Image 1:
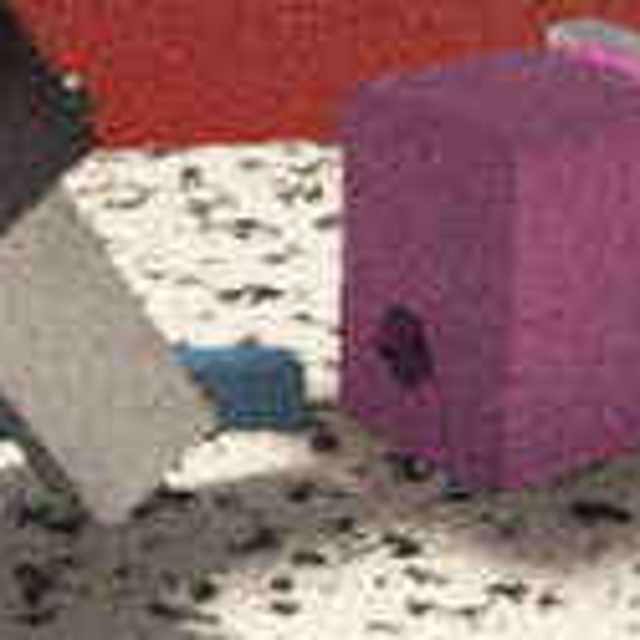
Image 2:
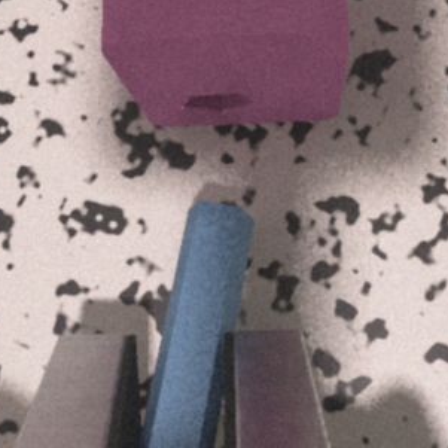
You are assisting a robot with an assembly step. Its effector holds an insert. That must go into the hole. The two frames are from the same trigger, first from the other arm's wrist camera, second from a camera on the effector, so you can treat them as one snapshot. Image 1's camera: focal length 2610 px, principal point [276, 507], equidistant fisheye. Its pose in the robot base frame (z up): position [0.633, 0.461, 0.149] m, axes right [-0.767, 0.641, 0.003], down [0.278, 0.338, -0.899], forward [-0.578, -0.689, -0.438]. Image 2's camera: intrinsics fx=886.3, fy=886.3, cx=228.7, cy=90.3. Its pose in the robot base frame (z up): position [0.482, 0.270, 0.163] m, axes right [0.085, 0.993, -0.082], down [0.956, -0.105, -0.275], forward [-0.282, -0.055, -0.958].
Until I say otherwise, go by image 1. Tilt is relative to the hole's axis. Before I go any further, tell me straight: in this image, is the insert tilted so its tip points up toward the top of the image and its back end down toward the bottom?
No
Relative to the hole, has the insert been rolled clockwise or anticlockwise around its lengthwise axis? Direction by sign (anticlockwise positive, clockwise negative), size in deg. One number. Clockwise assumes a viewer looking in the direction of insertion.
-4
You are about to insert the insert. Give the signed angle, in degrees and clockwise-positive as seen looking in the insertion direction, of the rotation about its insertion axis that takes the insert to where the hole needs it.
-4°
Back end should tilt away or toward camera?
toward
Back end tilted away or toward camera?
away
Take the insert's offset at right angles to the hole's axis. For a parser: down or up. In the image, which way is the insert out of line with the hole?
down
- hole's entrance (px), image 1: [402, 347]
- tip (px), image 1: [289, 389]
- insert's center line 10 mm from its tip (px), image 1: [207, 392]
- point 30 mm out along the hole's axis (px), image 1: [184, 410]
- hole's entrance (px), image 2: [218, 103]
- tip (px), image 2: [221, 211]
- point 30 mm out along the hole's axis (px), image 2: [223, 311]
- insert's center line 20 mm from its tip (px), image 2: [194, 352]
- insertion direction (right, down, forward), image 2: [-0.03, -0.96, 0.28]
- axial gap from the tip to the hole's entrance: 15.9 mm
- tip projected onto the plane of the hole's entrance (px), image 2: [218, 105]
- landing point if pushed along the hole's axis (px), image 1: [402, 357]
